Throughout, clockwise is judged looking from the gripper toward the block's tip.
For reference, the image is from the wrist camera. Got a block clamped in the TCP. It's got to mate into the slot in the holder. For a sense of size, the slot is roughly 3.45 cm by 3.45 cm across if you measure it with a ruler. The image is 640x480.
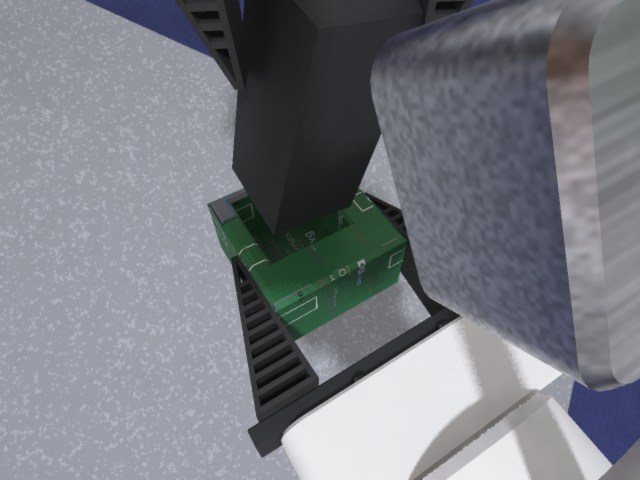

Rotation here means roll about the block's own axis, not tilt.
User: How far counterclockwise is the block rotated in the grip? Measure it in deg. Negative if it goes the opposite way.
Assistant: 31

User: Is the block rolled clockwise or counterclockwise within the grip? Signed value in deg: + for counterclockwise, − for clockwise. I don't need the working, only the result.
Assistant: 31
